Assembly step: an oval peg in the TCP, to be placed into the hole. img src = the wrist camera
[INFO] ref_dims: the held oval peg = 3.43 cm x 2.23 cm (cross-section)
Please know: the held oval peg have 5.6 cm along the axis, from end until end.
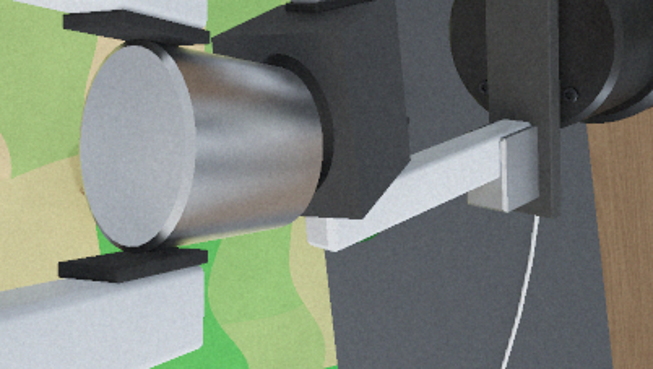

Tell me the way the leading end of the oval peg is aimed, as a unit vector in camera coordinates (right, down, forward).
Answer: [0.48, 0.04, 0.88]
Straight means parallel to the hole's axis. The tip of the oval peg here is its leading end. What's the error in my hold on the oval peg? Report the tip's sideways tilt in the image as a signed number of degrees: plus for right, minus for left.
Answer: 2°
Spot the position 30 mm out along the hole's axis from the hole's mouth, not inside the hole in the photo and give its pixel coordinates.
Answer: [229, 171]
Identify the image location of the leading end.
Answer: [275, 147]
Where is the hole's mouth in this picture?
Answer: [285, 127]
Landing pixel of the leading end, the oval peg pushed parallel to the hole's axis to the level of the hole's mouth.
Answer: [309, 120]
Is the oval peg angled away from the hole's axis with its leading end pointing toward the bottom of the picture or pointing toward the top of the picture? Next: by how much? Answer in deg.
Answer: Down, 19 degrees
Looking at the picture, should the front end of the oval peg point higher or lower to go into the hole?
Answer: higher
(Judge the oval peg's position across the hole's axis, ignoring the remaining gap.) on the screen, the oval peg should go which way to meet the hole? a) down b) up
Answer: a
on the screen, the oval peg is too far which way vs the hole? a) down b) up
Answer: b
